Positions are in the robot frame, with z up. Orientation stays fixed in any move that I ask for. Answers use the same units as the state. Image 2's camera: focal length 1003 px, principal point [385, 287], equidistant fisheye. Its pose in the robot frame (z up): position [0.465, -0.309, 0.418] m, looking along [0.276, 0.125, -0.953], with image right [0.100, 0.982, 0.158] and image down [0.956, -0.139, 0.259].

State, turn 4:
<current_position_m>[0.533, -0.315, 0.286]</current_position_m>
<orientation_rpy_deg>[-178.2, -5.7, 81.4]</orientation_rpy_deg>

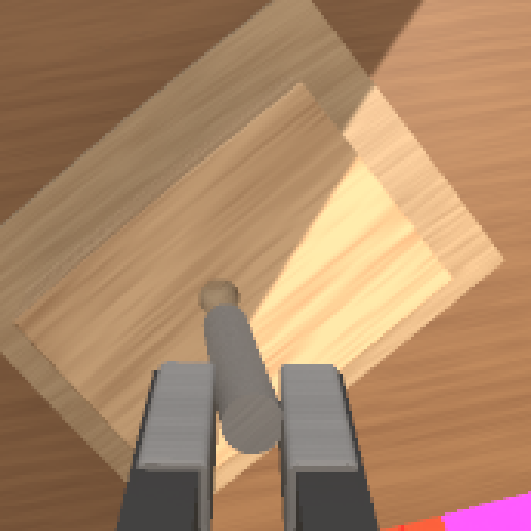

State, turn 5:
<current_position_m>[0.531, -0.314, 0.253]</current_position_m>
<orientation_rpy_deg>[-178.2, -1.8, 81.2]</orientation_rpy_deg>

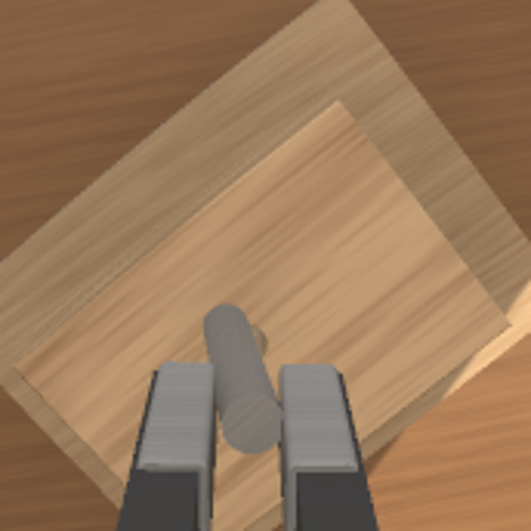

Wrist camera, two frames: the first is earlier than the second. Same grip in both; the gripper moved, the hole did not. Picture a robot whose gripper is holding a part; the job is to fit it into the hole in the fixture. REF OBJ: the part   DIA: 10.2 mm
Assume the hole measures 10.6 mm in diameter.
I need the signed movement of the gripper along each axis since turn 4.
[-0.002, 0.001, -0.033]

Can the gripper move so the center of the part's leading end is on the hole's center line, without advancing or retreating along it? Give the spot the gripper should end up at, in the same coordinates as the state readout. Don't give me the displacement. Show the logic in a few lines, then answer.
Now at [0.531, -0.314, 0.253]
Move by [0.007, 0.003, 0.000]
x: 0.531 + 0.007 = 0.538
y: -0.314 + 0.003 = -0.311
z: 0.253 + 0.000 = 0.253
=> [0.538, -0.311, 0.253]
